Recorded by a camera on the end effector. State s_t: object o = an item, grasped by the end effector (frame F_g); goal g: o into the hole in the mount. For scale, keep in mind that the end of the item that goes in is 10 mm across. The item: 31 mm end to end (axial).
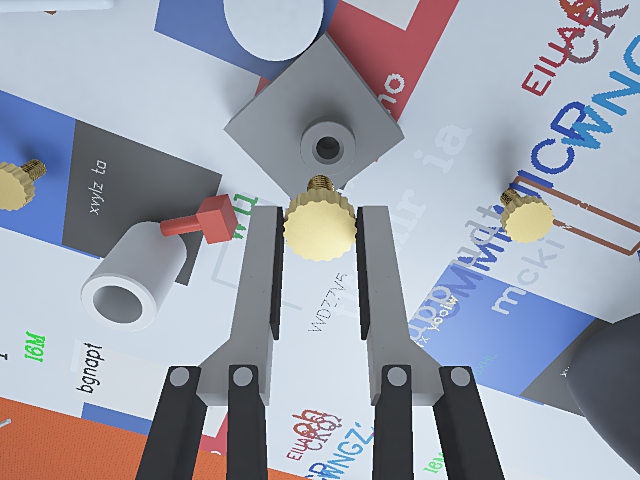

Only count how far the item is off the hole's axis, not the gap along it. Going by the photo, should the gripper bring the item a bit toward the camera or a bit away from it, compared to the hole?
A bit away from the camera, 2.1 mm.
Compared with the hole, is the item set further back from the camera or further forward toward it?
Further forward
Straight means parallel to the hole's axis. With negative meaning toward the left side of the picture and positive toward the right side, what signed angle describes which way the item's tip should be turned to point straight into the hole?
+2°
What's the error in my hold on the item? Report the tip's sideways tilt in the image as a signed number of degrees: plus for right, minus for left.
-2°
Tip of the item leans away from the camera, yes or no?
No
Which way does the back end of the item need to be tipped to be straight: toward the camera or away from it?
The back end needs to be tipped toward the camera.
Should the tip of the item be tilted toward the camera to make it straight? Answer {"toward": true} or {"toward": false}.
{"toward": false}
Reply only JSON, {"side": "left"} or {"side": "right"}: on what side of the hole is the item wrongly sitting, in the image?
{"side": "left"}
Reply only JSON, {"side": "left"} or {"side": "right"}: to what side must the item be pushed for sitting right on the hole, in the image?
{"side": "right"}
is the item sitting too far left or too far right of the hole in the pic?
too far left
